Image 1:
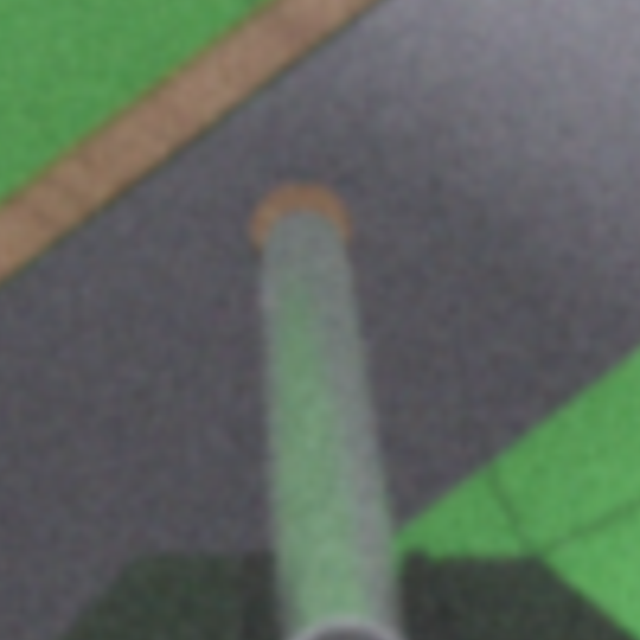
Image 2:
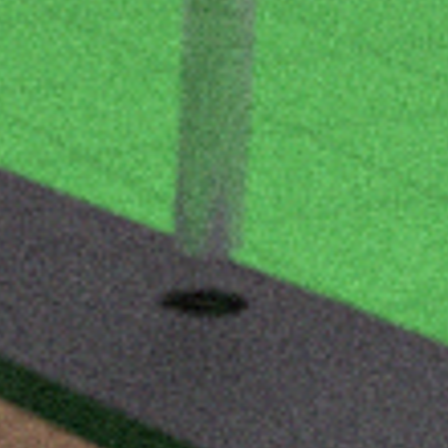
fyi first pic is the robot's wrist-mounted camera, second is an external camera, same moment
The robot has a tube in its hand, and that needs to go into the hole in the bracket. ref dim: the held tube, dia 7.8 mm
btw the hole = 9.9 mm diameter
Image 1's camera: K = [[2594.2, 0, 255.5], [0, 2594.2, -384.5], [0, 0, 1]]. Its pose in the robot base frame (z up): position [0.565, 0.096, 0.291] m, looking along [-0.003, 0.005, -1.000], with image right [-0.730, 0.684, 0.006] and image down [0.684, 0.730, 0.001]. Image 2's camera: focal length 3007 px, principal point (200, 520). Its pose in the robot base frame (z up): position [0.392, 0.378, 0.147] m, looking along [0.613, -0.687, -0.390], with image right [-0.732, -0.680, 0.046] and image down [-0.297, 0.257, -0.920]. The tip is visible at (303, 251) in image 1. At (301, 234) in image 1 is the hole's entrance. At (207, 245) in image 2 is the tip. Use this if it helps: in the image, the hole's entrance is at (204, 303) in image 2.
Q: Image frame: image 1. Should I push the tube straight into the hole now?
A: Yes. It's lined up and straight, so guide it straight in.
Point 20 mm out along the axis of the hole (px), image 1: (307, 288)
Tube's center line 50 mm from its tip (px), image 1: (319, 415)
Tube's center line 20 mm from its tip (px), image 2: (216, 66)
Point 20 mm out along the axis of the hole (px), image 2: (213, 126)
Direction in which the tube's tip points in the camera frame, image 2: [-0.05, 0.92, 0.39]
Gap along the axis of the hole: 7 mm
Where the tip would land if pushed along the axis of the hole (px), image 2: (204, 303)
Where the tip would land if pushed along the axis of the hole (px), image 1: (301, 234)
